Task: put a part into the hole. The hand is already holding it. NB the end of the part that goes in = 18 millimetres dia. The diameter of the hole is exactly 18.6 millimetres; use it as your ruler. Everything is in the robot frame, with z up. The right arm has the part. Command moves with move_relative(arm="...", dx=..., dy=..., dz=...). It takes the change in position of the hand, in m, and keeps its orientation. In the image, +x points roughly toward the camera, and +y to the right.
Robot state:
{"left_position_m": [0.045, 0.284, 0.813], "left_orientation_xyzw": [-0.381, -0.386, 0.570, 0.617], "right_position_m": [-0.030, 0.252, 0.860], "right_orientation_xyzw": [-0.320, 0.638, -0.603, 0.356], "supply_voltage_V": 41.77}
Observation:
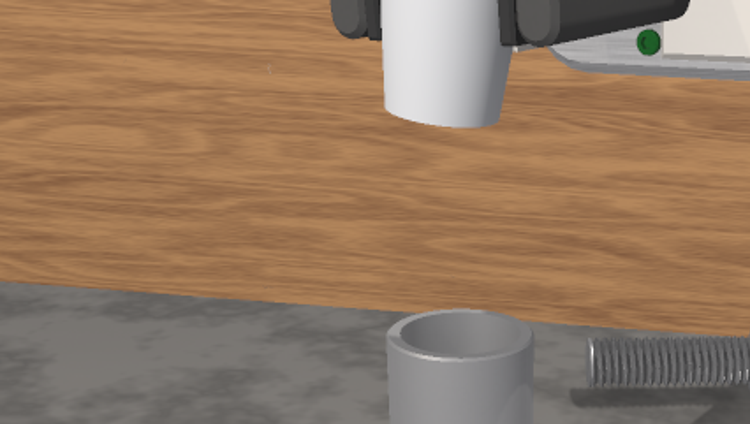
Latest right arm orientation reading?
[-0.320, 0.638, -0.603, 0.356]
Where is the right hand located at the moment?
[-0.030, 0.252, 0.860]
